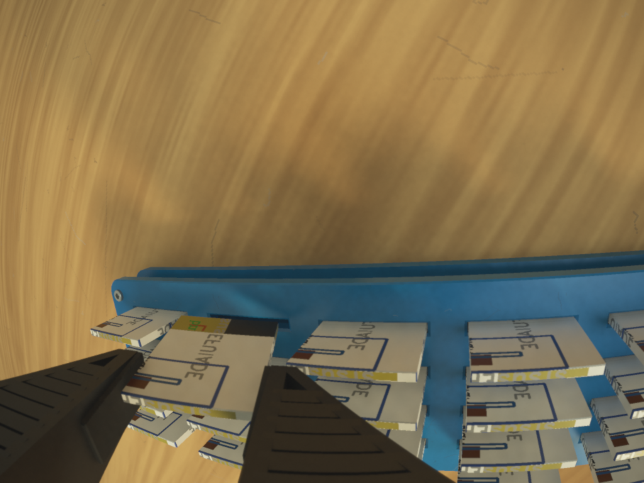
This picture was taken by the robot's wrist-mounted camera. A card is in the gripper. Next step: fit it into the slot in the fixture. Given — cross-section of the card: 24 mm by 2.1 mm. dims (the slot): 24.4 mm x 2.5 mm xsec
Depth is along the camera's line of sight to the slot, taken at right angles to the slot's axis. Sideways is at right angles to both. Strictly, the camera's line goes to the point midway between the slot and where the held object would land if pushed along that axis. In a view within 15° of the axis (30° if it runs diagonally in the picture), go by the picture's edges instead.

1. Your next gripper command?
Swing the card's tail end 14.0° up in the image and 14.8° farther from the camera, pivoting on its leading end. Twist it 9.2° counterclockwise, as seen from its tail end. Shift the card 2.5 mm down in the image and 1.8 mm farther from the camera. Then push it straight in.
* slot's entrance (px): [245, 322]
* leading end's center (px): [228, 322]
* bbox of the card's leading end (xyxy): [181, 314, 278, 329]
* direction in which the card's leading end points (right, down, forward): [0.00, -0.25, 0.97]
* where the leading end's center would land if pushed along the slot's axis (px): [244, 311]
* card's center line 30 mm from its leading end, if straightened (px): [137, 384]
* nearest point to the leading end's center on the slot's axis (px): [230, 333]
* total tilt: 20.3°
